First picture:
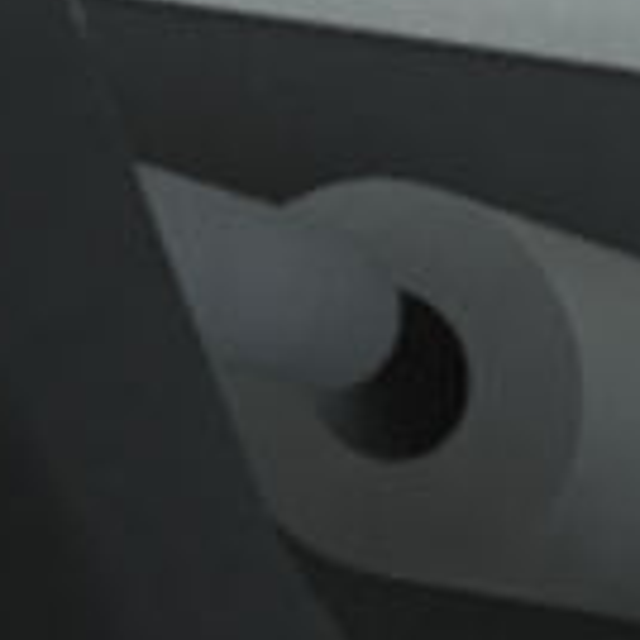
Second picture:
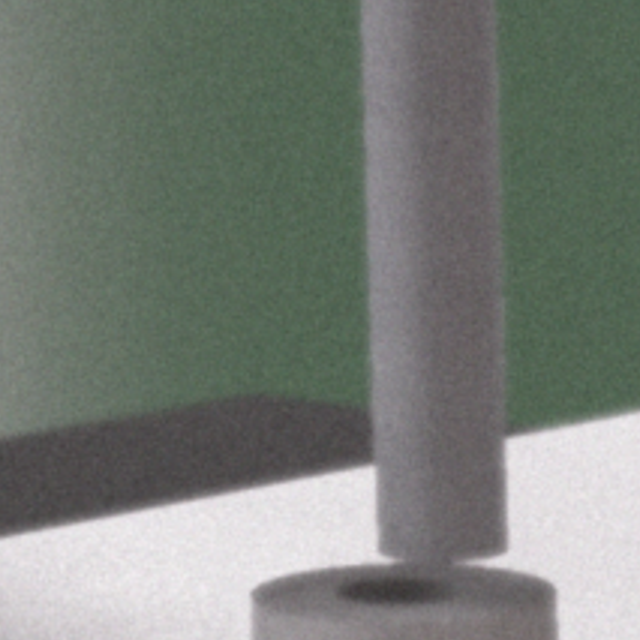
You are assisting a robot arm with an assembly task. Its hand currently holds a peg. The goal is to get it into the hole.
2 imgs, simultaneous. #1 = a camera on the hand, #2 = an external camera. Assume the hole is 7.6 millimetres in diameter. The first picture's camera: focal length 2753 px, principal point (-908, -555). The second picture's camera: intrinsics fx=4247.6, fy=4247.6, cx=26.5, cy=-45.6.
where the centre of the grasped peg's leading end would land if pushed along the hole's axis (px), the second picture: (444, 597)

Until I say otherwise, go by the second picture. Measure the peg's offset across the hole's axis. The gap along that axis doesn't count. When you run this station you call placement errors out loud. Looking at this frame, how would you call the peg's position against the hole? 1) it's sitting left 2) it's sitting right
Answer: 2

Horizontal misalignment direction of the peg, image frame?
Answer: right
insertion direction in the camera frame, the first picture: [0.76, 0.32, 0.57]
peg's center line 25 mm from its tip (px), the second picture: (430, 98)
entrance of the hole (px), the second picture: (402, 591)
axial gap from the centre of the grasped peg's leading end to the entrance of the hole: 2.7 mm

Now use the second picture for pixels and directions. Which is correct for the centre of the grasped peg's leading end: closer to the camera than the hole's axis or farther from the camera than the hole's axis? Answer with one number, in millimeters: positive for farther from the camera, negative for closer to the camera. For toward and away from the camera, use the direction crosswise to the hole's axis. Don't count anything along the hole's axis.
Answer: -1.9

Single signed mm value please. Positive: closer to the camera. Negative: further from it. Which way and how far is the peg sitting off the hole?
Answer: 1.9
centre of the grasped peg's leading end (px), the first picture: (319, 306)
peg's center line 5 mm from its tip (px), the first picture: (262, 290)
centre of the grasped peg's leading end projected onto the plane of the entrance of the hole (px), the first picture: (348, 314)
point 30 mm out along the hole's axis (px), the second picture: (388, 54)
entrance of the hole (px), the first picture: (385, 372)
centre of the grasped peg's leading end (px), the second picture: (442, 550)
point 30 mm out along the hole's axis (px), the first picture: (8, 273)
